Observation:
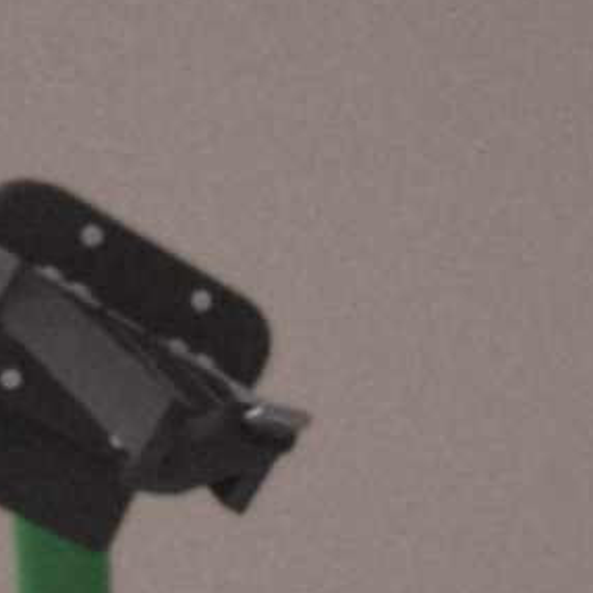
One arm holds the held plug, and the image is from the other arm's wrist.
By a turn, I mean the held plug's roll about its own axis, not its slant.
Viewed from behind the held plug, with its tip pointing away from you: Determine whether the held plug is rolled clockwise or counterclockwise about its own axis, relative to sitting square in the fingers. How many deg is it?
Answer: 16.0° clockwise
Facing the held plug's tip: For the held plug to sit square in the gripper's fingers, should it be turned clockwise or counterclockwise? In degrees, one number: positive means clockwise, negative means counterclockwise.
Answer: 16.0
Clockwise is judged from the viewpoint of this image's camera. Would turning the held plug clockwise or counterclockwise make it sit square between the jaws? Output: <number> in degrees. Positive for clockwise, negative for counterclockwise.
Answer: 16.0
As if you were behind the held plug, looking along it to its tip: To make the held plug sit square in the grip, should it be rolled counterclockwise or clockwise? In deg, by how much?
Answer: 16.0° counterclockwise
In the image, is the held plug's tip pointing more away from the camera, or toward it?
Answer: Toward
